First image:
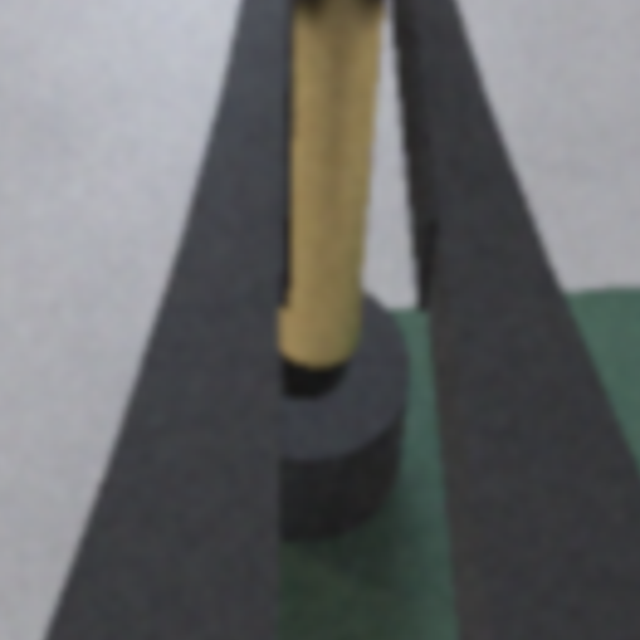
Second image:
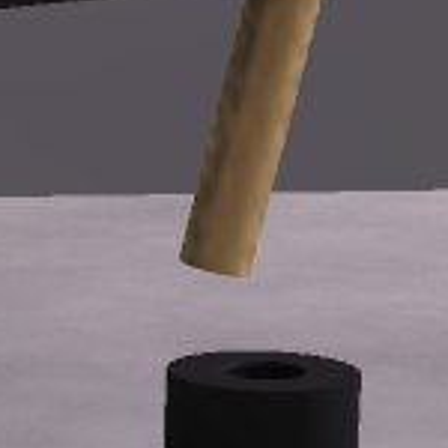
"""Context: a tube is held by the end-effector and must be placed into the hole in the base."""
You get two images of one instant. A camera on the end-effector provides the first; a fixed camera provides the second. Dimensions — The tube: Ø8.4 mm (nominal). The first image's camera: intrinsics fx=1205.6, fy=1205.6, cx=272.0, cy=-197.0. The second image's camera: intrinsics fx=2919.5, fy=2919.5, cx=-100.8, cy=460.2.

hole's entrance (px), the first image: (303, 357)
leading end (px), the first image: (316, 332)
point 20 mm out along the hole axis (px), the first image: (308, 222)
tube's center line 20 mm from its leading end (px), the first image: (328, 150)
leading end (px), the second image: (214, 267)
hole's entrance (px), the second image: (263, 370)
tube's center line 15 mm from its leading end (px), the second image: (246, 141)
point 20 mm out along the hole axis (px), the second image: (270, 200)
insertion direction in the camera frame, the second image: [-0.01, 0.97, 0.24]
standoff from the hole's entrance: 12.5 mm
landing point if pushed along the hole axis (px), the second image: (210, 373)
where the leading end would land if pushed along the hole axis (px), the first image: (312, 415)

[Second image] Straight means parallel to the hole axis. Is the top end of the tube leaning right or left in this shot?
Right.

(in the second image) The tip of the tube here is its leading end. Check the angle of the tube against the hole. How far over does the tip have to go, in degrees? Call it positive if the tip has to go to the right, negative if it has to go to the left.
+12°

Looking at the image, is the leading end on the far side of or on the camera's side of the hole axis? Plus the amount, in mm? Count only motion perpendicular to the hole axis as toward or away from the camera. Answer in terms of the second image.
2.6 mm to the camera's side

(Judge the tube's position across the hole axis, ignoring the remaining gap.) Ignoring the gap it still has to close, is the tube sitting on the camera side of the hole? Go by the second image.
Yes

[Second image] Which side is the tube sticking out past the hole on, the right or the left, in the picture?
left

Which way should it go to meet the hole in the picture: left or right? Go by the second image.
Right

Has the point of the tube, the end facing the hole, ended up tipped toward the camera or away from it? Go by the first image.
Toward the camera
